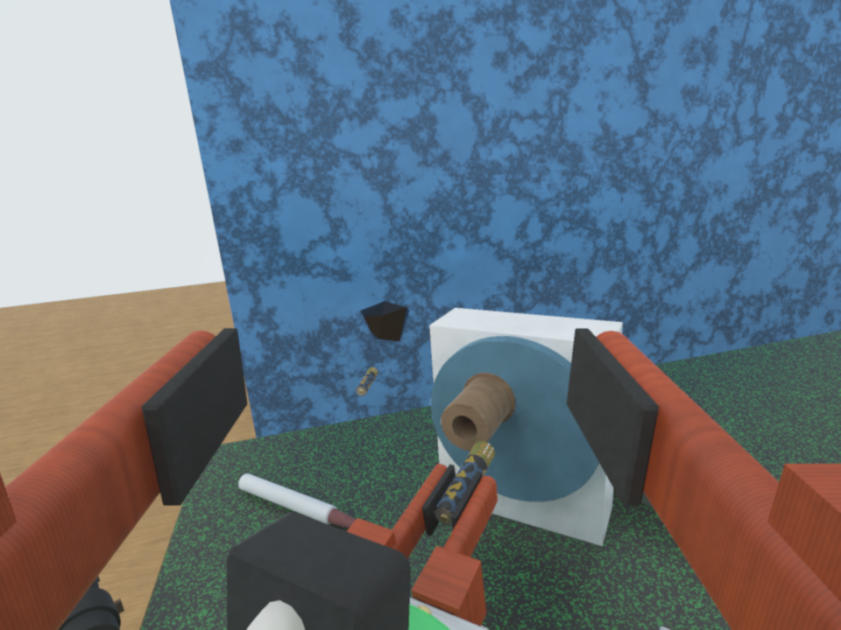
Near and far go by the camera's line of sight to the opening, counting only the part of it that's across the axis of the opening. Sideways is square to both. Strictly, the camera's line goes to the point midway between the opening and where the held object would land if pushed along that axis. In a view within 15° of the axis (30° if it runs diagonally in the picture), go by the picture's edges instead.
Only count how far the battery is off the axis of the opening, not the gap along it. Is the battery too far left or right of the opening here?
right

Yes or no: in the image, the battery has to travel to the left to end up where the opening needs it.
Yes

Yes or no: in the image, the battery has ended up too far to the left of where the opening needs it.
No

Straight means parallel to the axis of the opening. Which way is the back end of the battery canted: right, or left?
It's canted right.

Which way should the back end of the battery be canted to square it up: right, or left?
It should be canted left.

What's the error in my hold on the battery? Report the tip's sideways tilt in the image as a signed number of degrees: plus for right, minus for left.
-4°

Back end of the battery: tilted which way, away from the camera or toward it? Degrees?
Away from the camera, 5°

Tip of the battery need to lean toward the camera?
No
